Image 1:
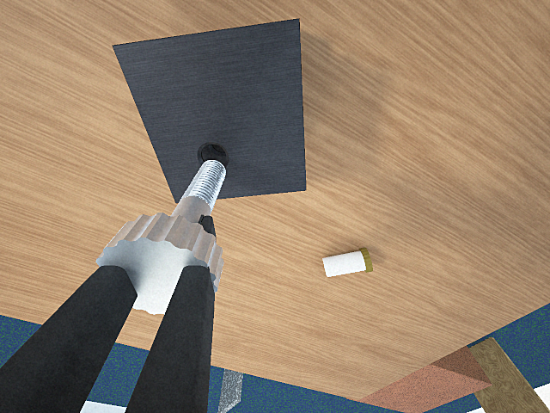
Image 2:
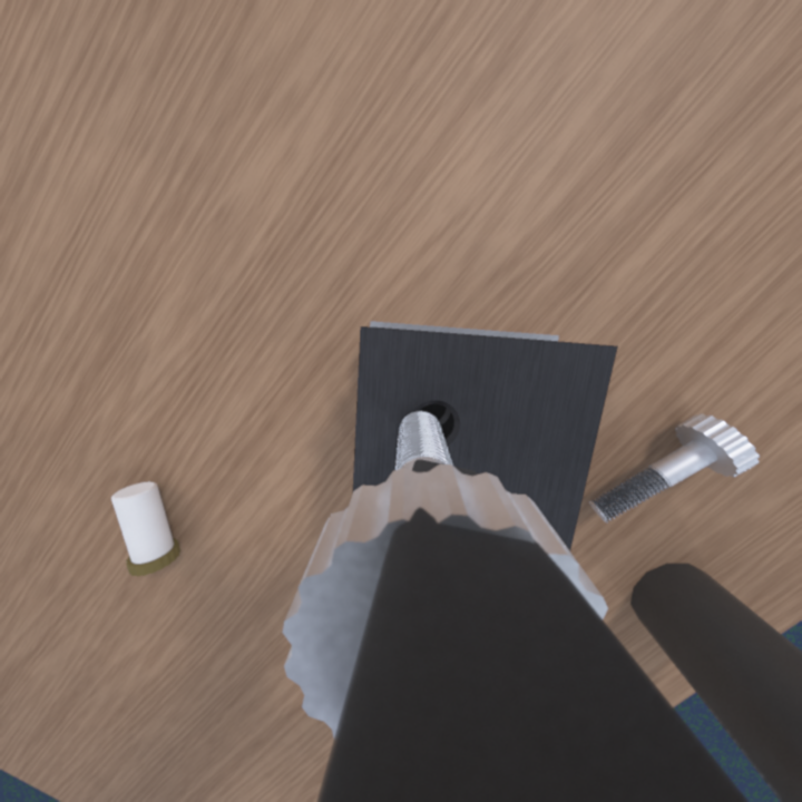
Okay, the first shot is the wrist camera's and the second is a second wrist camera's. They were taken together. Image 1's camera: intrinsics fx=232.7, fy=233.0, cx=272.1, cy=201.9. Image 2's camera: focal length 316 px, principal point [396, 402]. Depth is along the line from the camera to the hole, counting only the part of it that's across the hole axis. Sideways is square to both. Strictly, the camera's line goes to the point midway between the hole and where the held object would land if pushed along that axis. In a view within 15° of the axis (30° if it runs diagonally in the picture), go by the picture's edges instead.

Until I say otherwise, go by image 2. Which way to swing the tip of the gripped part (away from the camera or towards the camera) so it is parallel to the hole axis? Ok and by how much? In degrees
0 degrees
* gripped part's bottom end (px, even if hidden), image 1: [213, 170]
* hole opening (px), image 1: [213, 157]
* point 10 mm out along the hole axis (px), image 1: [209, 163]
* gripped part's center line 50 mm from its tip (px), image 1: [190, 217]
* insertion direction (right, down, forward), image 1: [0.00, -0.54, 0.84]
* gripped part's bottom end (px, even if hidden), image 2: [419, 430]
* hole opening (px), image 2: [434, 425]
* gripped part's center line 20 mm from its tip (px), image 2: [421, 450]
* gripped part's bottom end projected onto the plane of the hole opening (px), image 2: [419, 424]
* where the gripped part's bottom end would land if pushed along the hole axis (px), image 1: [216, 166]
